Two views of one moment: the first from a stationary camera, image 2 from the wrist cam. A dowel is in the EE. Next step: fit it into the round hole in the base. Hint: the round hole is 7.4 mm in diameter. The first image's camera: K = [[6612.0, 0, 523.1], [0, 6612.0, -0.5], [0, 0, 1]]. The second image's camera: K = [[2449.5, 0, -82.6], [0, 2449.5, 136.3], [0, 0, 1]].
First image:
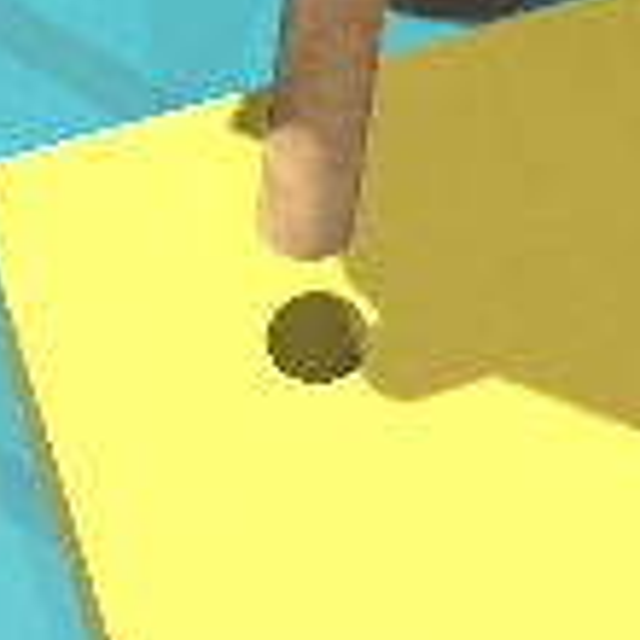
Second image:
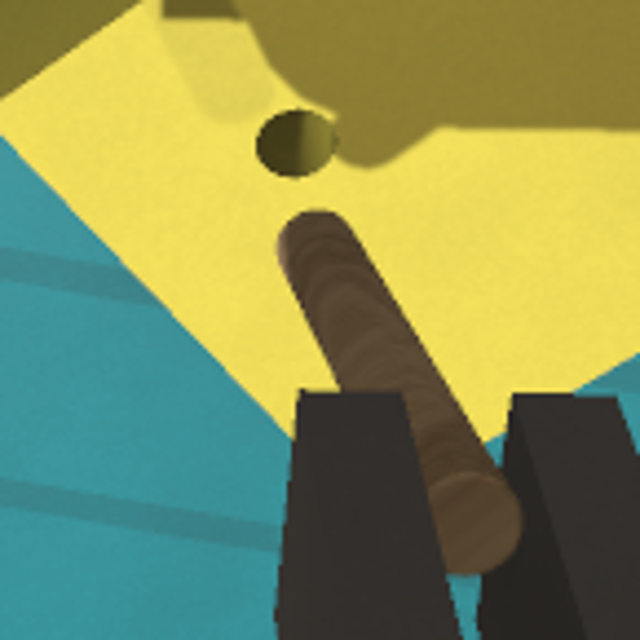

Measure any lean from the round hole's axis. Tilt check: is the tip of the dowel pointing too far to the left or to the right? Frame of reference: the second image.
left
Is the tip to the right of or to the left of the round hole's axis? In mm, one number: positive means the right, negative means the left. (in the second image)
-0.2
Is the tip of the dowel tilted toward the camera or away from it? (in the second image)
away
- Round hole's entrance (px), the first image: x=317, y=337
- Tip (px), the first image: x=304, y=228
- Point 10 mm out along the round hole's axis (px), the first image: x=310, y=272
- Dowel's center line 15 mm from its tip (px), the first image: x=324, y=73
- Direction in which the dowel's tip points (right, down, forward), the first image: [-0.11, 0.71, 0.69]
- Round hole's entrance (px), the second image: x=296, y=143
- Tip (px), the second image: x=315, y=247
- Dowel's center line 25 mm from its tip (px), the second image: x=366, y=340
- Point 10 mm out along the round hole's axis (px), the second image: x=308, y=204
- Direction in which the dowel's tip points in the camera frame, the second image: [0.01, -0.24, 0.97]
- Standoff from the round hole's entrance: 16.5 mm
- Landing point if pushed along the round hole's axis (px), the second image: x=294, y=144
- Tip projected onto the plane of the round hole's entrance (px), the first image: x=315, y=337
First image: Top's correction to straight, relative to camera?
15° toward the camera.
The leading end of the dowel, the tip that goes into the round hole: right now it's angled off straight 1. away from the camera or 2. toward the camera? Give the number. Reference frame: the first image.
2
